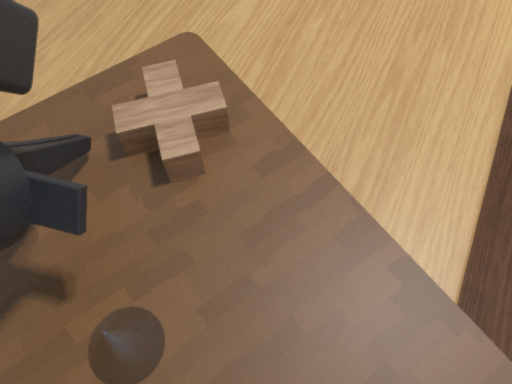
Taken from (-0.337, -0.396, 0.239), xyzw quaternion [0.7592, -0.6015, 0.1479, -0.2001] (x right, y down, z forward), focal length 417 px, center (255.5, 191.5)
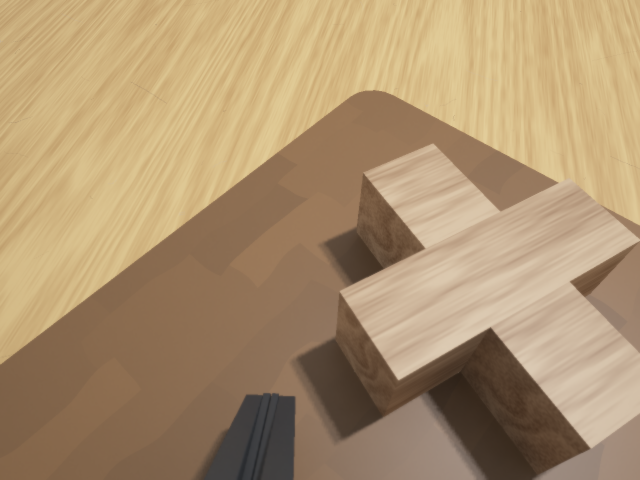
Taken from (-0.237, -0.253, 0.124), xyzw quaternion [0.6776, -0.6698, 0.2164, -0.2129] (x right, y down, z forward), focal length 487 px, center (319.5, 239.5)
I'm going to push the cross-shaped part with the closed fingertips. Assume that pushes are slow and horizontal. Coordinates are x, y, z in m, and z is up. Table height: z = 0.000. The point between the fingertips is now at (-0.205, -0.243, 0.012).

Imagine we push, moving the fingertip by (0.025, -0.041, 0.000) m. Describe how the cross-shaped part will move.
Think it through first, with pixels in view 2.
The push goes from (271, 410) to (439, 313).
In view 2, it goes mostly right.
The center of mass is at (480, 292).
The push's line passes through the center of mass.
Pushing right, through the center of mass, slides it with almost no turn.
Answer: It slides along with almost no turn.

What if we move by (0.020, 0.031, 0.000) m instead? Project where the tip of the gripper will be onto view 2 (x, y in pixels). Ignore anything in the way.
(153, 327)

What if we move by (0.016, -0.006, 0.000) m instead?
(301, 344)

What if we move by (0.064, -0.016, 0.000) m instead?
(337, 194)

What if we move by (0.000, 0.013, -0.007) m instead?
(219, 419)
